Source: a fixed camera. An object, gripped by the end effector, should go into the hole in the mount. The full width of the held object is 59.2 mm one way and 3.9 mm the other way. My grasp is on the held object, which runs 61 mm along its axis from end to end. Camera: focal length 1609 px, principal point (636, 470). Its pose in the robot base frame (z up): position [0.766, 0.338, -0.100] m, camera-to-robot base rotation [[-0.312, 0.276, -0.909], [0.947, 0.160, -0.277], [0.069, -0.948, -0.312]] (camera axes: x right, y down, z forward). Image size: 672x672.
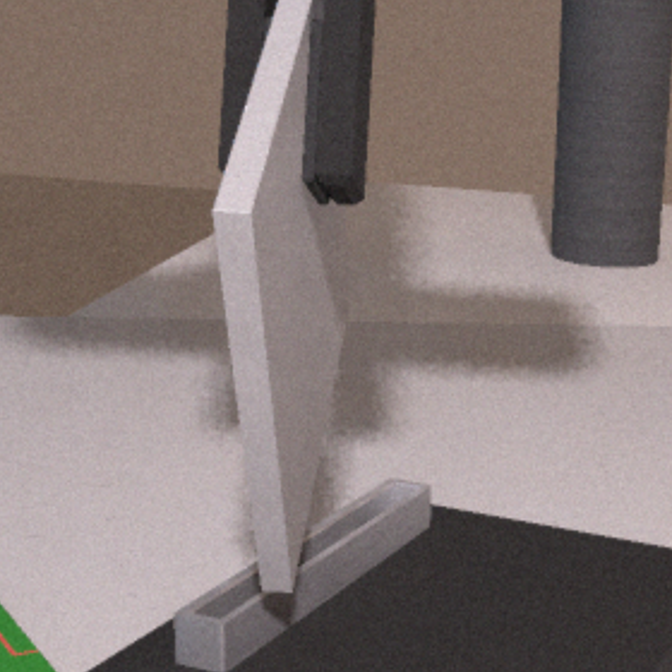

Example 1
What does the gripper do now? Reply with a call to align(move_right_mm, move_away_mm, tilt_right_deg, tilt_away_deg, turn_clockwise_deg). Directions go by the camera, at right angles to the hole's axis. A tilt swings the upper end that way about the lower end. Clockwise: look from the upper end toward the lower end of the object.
align(1.1, 2.1, 4, 27, 20)

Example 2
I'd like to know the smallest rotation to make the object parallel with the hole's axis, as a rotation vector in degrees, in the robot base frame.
[10, -25, 0]

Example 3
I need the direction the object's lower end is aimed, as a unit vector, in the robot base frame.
[-0.43, -0.16, -0.89]

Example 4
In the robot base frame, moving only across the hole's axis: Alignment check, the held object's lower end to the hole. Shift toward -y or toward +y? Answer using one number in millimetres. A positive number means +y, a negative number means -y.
0.0

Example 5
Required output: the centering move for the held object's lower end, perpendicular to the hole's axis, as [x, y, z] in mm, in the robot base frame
[-2.4, 0.0, 0.0]
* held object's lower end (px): (310, 433)
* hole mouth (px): (317, 541)
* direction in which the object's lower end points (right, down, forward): [-0.08, 0.70, 0.71]
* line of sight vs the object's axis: 46 deg

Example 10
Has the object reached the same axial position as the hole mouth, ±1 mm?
no
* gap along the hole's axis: 17.4 mm
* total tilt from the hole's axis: 27 deg
